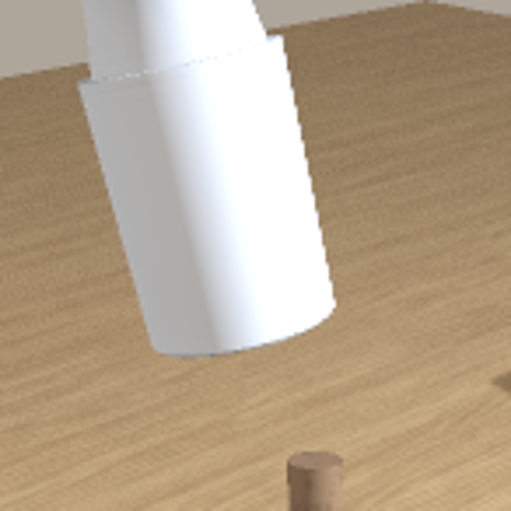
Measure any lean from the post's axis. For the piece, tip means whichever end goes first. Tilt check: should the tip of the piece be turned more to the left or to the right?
left
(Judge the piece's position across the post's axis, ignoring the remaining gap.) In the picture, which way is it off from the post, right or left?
left
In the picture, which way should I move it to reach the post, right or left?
right
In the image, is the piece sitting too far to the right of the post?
No
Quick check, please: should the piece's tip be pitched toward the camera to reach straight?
Yes
